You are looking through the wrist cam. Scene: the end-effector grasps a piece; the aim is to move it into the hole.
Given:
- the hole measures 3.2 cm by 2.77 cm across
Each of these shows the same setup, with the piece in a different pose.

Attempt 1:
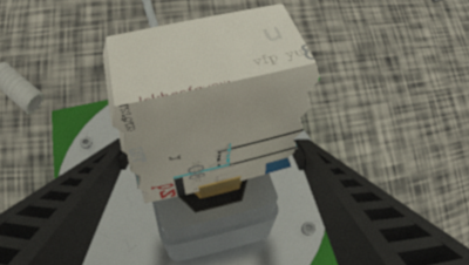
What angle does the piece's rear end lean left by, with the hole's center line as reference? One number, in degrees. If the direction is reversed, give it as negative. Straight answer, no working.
0
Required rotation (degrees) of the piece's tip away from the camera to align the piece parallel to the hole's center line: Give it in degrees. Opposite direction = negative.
0
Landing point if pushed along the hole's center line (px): [211, 171]

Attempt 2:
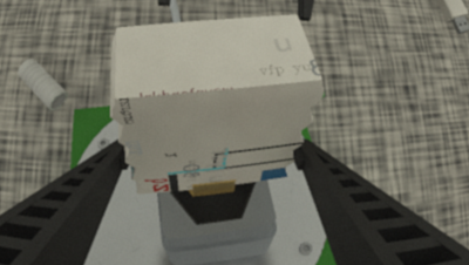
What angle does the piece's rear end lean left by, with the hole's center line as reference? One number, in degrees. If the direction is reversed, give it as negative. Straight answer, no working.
-3
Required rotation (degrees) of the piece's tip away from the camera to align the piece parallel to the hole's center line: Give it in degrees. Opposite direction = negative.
-1
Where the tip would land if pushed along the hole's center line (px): [208, 181]

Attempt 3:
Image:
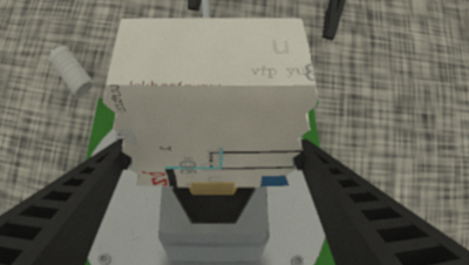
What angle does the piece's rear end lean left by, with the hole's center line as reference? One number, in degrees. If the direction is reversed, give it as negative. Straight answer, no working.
0
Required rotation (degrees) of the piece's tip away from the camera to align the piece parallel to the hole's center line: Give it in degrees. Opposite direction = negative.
0
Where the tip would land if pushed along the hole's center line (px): [213, 189]

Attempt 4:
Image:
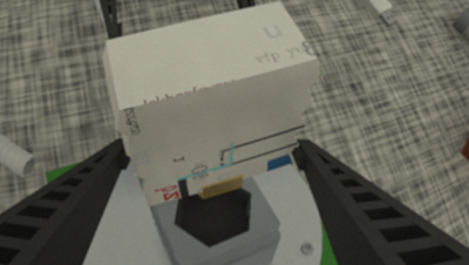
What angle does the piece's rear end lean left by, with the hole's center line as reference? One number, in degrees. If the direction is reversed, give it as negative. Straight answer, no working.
0
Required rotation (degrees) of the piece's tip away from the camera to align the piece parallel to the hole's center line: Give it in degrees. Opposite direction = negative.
-6
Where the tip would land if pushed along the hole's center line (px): [212, 197]

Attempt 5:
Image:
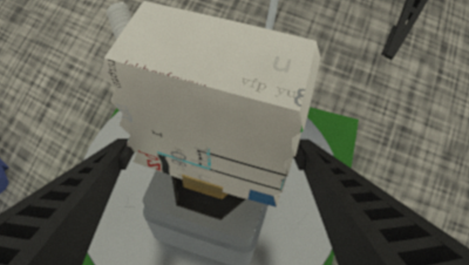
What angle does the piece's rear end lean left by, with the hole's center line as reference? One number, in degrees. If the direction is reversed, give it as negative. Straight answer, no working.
0
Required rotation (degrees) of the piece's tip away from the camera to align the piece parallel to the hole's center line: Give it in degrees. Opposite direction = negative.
0
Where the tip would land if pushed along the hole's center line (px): [214, 176]
